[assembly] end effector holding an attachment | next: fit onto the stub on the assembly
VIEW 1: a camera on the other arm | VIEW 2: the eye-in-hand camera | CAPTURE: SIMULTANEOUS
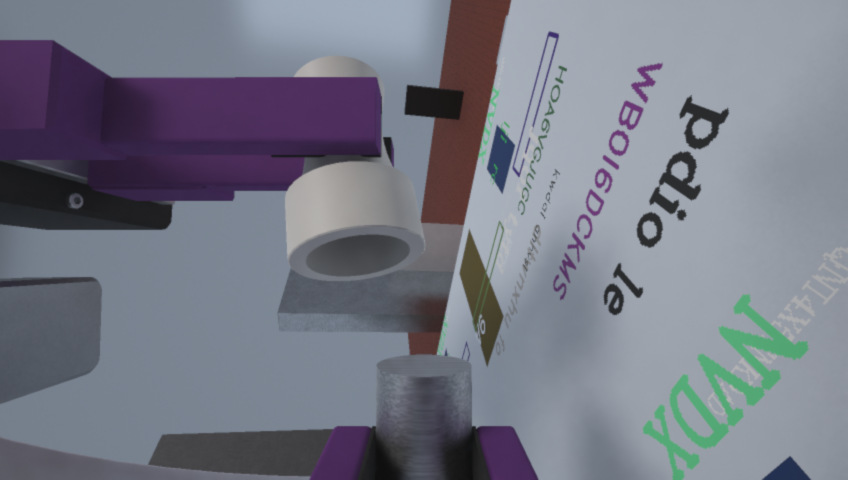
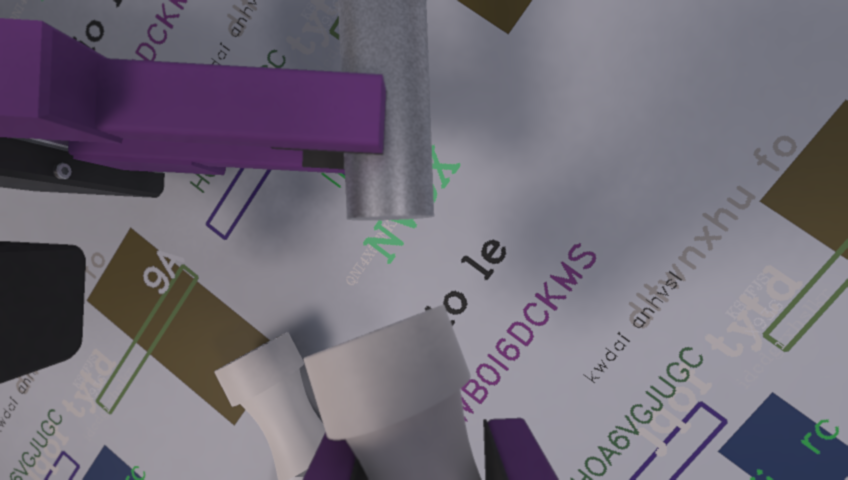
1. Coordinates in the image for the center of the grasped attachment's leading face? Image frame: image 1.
[359, 257]
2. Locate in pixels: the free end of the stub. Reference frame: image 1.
[424, 364]
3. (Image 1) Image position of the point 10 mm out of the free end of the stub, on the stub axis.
[424, 323]
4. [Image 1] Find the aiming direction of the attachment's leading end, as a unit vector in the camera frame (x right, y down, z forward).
[0.18, 0.90, -0.40]
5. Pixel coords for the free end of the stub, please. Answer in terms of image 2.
[390, 218]
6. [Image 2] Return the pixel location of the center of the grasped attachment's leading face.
[376, 330]
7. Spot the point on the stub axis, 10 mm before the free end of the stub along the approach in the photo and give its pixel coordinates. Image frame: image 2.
[392, 255]
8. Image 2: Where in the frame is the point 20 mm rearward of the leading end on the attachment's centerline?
[406, 416]
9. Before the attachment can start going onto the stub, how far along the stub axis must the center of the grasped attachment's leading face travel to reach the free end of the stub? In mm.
26.4 mm
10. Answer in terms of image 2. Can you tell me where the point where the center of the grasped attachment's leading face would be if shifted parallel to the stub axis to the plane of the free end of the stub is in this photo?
[371, 215]
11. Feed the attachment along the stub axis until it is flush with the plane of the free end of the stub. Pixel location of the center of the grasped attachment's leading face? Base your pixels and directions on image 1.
[357, 367]
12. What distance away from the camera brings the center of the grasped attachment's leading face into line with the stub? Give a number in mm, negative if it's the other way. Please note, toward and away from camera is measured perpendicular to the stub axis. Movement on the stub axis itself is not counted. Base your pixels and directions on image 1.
1.9
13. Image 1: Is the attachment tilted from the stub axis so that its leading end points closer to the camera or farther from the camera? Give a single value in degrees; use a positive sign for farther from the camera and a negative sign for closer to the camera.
-19.6
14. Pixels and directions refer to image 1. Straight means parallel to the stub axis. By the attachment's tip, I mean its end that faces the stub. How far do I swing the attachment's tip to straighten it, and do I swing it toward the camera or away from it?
19.6°, away from the camera
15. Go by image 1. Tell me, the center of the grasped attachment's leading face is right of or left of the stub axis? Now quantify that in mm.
16.2 mm left
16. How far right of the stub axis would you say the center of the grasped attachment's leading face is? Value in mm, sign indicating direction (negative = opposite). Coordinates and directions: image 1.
-16.2
